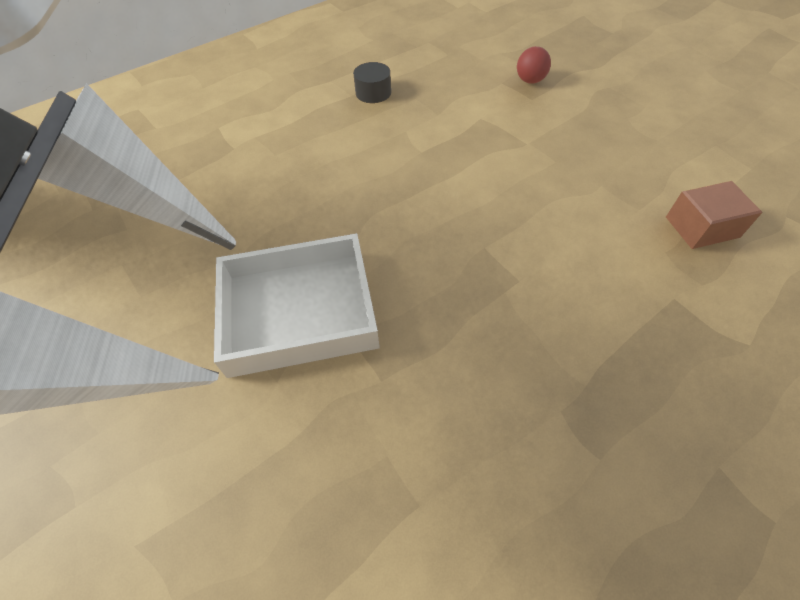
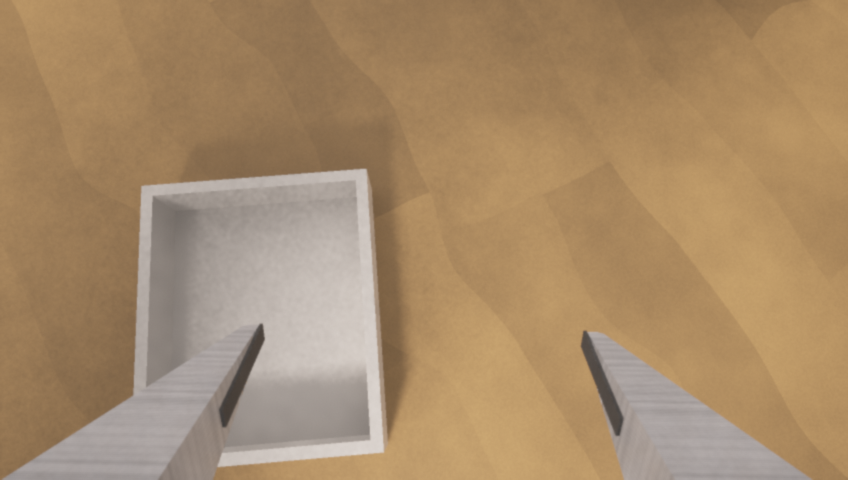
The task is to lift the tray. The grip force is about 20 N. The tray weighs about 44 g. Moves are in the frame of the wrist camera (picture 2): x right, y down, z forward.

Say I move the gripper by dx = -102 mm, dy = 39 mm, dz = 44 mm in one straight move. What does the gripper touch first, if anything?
Nothing

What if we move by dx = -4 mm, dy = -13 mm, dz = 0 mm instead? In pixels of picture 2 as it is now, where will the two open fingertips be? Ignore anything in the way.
[244, 268] and [561, 274]

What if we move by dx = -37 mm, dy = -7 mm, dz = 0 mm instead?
[85, 297] and [403, 304]

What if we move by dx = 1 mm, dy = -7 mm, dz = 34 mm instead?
[306, 284] and [551, 289]

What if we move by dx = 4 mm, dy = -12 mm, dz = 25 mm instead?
[309, 267] and [570, 273]
